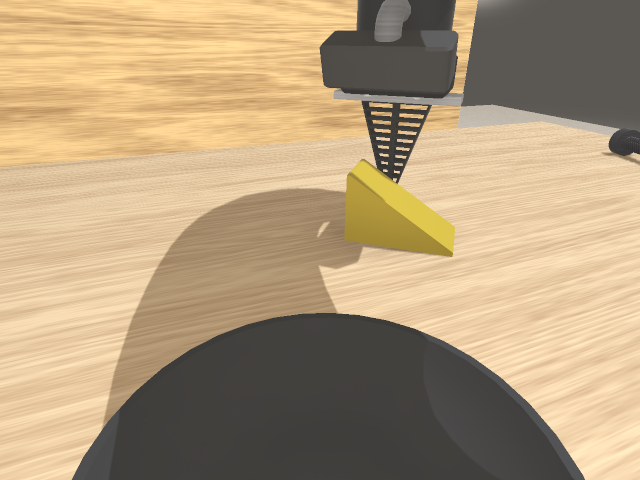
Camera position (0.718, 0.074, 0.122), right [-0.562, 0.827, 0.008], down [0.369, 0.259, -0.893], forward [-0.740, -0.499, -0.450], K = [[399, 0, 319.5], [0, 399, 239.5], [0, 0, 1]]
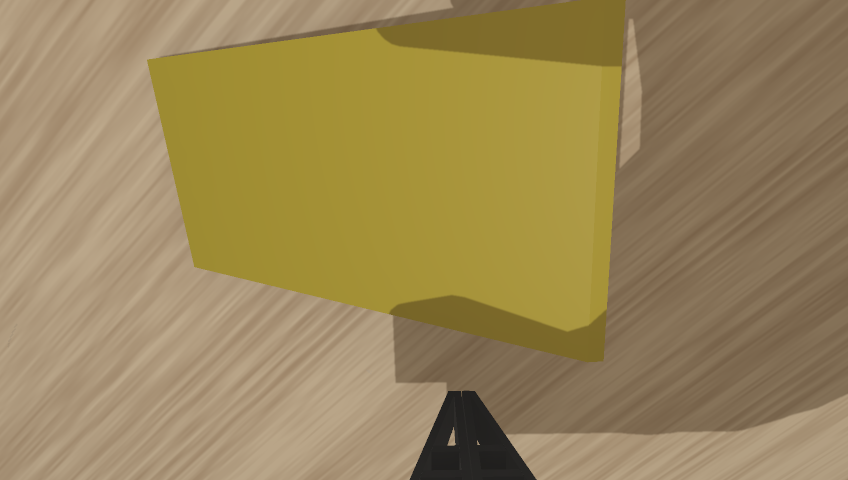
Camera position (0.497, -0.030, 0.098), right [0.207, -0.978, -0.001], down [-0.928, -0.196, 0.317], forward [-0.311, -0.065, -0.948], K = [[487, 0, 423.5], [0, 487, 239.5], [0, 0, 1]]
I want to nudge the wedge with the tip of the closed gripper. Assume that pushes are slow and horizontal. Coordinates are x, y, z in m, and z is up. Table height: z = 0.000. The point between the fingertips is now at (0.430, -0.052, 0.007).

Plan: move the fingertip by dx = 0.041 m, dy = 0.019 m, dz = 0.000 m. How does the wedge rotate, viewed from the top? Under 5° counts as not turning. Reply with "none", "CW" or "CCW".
none

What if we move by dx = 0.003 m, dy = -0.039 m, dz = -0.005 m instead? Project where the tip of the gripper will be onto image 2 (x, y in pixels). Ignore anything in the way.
(623, 412)

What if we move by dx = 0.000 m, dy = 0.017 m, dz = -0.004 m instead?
(385, 382)
